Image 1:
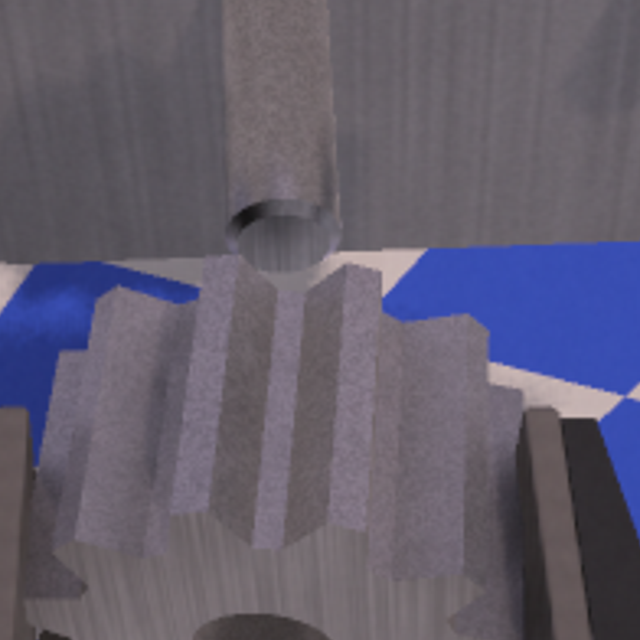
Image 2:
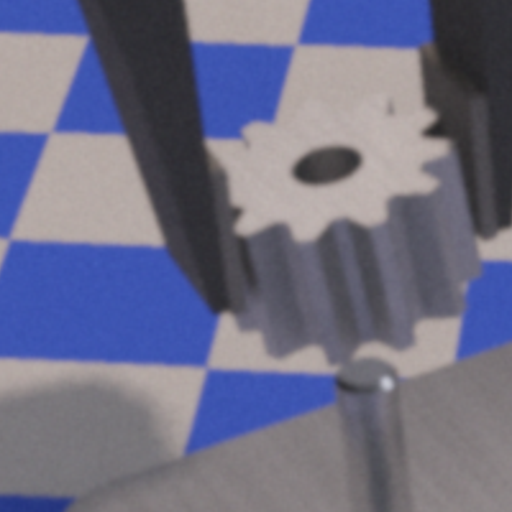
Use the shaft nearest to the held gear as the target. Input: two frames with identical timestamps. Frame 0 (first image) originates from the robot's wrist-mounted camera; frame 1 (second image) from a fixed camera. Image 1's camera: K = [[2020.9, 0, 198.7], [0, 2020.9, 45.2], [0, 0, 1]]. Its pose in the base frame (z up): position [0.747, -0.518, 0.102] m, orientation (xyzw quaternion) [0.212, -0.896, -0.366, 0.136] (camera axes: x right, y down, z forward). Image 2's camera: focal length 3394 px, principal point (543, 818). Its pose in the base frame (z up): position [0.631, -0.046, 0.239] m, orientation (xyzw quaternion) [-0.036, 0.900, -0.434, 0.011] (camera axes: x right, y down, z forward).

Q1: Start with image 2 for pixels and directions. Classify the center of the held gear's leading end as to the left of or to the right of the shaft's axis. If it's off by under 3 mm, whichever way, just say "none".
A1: none

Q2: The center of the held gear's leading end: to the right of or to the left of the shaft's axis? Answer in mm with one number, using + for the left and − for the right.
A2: -0.3

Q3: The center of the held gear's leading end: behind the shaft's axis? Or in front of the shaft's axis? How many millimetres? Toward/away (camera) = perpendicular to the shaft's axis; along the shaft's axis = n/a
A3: in front, 0.9 mm

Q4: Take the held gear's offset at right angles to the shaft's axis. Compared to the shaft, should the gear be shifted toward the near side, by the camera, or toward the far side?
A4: Toward the far side, 0.9 mm.

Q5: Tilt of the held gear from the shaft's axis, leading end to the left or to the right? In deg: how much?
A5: right, 5.9°

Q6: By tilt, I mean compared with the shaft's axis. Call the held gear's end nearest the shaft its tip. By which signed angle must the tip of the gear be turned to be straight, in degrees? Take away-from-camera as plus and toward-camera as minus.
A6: -1.8°

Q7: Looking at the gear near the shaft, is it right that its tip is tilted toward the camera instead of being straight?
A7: No

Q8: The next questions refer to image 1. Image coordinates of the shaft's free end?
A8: (283, 244)

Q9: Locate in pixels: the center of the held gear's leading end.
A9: (288, 399)

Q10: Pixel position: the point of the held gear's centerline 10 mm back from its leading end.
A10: (276, 527)

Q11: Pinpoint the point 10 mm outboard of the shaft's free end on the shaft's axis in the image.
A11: (287, 357)

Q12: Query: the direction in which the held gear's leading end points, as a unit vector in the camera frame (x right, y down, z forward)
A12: [0.11, -0.72, 0.69]

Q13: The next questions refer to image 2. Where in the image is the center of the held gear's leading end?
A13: (357, 290)

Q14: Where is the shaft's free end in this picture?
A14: (365, 371)

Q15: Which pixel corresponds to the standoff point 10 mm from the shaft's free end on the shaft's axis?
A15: (357, 305)

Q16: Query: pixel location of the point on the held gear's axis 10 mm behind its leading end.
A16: (341, 224)

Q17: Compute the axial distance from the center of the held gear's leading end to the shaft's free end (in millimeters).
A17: 12.8 mm

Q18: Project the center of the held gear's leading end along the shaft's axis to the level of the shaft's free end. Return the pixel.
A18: (368, 374)

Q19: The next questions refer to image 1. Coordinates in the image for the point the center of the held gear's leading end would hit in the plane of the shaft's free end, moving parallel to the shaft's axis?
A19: (282, 252)
